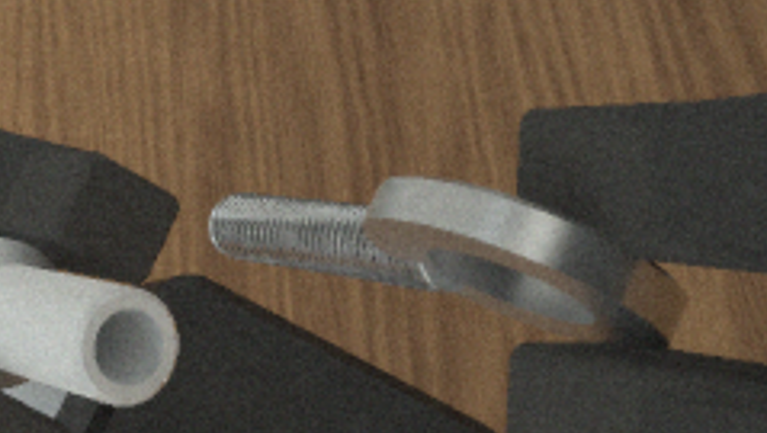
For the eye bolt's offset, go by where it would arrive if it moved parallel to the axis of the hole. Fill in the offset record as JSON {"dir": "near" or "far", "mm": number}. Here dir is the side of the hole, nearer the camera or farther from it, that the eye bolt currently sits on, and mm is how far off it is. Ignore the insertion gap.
{"dir": "far", "mm": 5}

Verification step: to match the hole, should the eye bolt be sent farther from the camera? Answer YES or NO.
NO

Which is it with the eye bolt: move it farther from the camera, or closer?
Move it closer to the camera, 5 mm.

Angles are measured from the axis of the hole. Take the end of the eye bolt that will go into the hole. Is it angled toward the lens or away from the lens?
Away from the lens

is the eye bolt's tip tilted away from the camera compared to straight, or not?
yes

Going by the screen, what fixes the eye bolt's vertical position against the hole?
Bring it lower

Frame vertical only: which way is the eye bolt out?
Toward the top

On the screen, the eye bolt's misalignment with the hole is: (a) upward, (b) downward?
(a) upward
